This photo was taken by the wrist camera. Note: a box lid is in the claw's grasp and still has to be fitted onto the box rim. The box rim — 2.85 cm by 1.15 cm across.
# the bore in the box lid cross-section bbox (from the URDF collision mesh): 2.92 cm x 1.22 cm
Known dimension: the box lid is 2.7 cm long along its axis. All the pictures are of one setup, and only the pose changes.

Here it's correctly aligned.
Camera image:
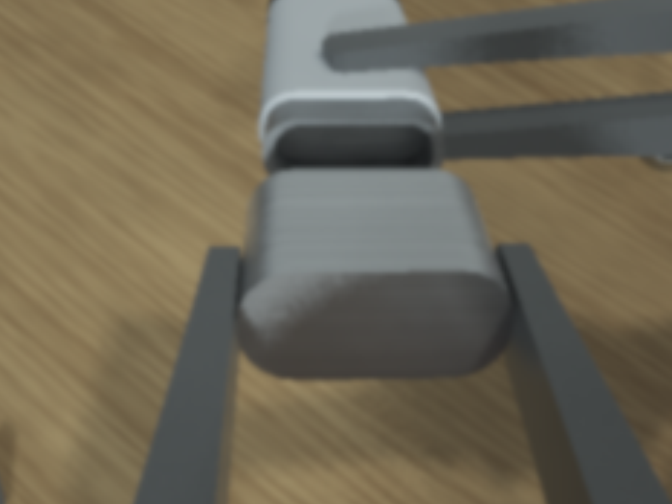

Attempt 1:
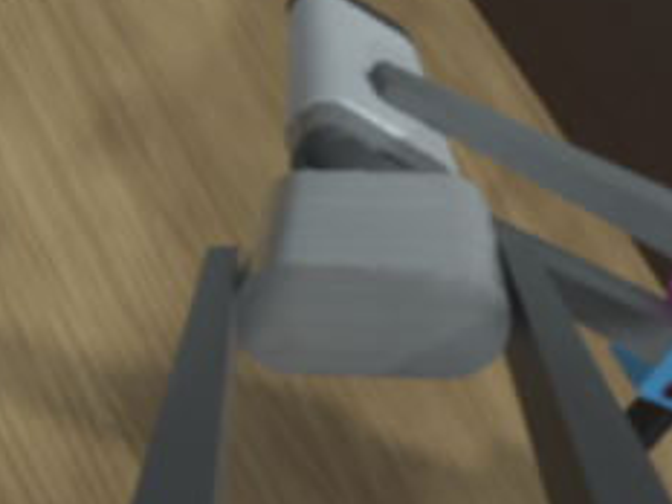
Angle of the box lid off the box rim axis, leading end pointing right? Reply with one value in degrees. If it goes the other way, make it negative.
4
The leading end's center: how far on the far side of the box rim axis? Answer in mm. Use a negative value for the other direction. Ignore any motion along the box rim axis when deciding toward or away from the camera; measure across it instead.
-2
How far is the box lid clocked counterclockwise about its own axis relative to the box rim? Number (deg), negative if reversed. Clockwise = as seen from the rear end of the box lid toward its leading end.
32
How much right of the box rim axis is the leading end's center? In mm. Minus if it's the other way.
-1
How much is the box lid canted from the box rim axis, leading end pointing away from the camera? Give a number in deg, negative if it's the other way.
3
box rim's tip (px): (378, 190)
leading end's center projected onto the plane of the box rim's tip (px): (367, 181)
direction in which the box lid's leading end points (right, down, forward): [0.09, -0.36, 0.93]
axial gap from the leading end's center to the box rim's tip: 12 mm

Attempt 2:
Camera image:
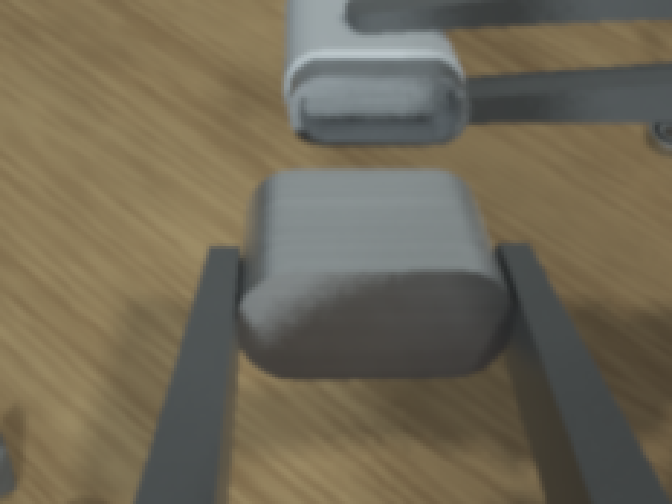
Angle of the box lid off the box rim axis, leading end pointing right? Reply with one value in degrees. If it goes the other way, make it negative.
0
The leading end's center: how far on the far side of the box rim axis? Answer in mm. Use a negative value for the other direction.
5
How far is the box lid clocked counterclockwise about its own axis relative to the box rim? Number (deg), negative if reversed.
0
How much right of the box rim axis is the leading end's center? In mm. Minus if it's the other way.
-5
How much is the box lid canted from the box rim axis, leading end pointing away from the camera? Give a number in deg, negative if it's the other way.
0
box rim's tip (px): (380, 111)
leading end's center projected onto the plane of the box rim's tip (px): (352, 147)
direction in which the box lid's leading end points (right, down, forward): [0.01, -0.40, 0.92]
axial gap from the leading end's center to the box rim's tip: 24 mm

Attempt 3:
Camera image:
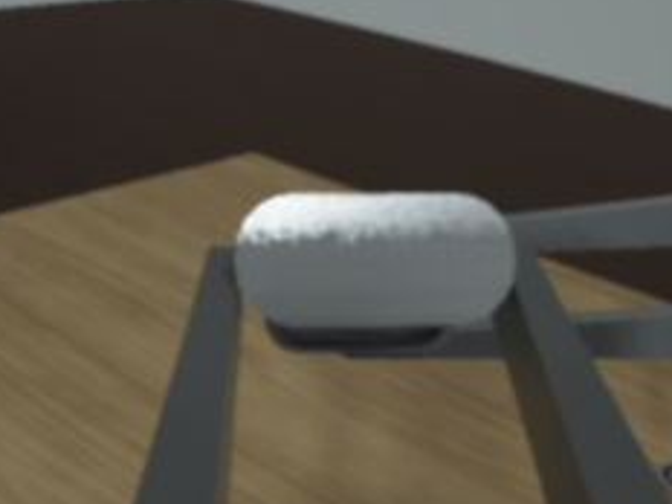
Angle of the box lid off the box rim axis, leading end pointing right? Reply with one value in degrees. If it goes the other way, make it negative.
0
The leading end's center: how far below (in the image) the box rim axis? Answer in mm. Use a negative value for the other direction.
-7
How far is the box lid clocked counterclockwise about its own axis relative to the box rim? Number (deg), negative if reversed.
0
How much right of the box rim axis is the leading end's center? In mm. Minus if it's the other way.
-1
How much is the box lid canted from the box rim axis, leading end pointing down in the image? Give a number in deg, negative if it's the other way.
10
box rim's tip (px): (362, 315)
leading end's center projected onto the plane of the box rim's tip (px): (358, 268)
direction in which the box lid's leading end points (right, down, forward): [0.01, 0.18, 0.98]
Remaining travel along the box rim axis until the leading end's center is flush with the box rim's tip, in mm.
Can't tell exactly from nearly end-on: roughly 5 to 21 mm. A look from the side would help.

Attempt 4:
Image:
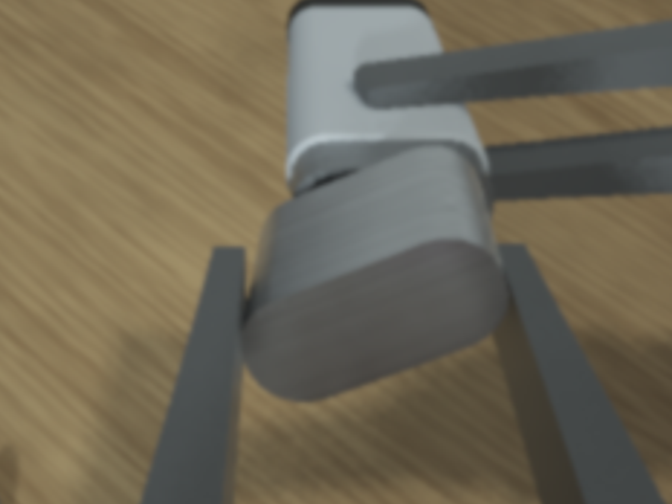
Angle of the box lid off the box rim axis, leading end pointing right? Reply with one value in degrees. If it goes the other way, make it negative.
3
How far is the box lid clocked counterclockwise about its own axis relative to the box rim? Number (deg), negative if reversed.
25
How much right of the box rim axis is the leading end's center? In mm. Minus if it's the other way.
-4
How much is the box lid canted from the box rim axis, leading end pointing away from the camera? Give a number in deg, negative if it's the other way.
3
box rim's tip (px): (393, 206)
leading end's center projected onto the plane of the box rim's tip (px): (369, 210)
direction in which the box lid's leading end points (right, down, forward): [0.06, -0.37, 0.93]
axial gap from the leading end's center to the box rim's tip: 3 mm

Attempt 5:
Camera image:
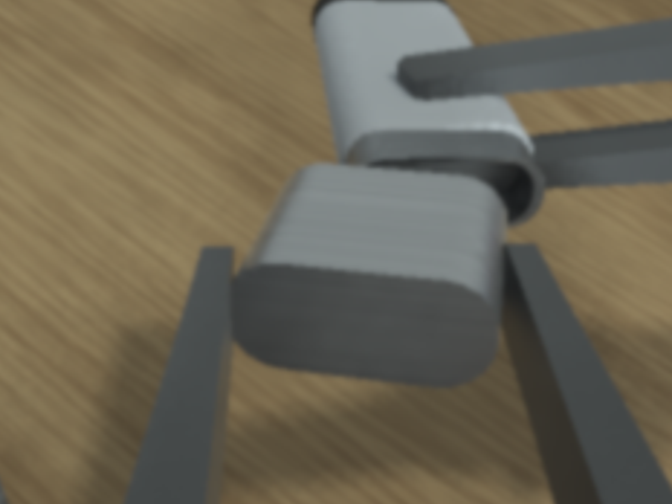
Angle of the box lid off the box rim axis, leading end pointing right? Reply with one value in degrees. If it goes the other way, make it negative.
14
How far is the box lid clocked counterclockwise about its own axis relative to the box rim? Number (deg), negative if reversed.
1
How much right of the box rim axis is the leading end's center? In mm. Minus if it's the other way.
-9
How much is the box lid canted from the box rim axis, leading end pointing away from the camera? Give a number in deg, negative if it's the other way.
6
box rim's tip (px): (449, 194)
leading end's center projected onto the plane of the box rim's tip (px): (385, 196)
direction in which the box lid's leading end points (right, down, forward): [0.22, -0.39, 0.89]
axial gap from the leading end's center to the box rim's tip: 6 mm

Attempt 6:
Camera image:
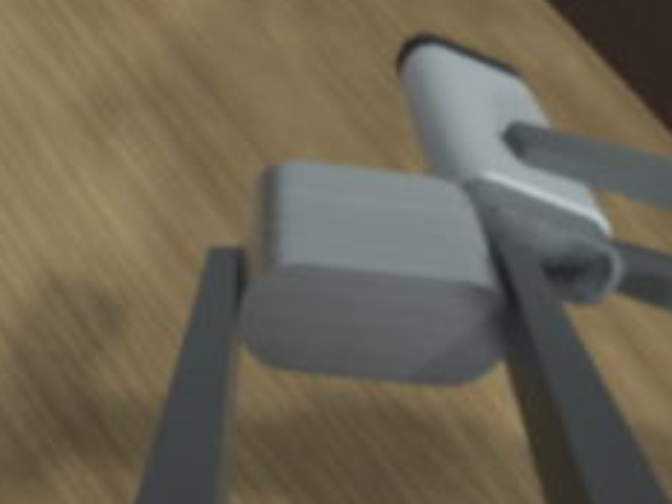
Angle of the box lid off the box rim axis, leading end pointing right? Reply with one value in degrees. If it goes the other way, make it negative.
-1
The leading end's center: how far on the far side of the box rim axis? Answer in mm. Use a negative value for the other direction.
-21
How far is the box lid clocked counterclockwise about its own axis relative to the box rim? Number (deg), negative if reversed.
14
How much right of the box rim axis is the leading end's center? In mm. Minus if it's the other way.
-23
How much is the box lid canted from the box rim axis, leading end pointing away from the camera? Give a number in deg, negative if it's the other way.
-1
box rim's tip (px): (540, 258)
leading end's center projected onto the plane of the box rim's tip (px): (356, 187)
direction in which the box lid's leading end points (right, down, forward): [-0.01, -0.40, 0.92]
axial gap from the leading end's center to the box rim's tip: 9 mm

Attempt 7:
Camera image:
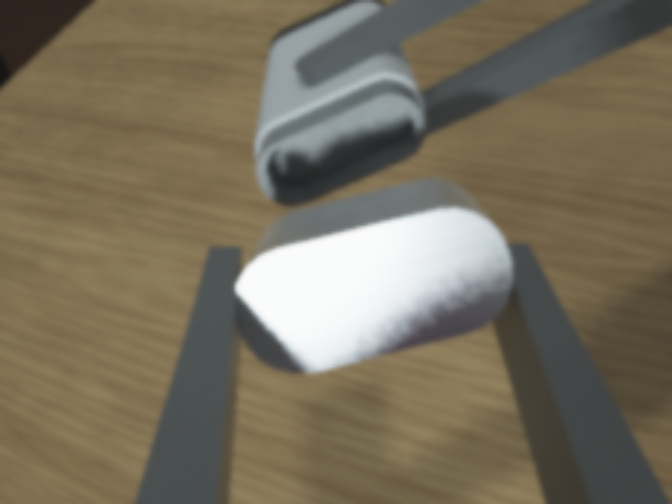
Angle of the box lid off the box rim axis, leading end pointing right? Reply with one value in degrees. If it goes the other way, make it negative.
1
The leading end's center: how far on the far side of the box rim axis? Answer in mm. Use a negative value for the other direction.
5
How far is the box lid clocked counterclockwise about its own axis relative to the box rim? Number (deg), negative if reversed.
-11
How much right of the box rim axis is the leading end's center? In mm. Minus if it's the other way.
3
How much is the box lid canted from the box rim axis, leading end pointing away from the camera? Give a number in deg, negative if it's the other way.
13
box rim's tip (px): (341, 151)
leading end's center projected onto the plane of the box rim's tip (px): (361, 180)
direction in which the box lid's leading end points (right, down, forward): [0.07, -0.10, 0.99]
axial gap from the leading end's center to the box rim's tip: 26 mm
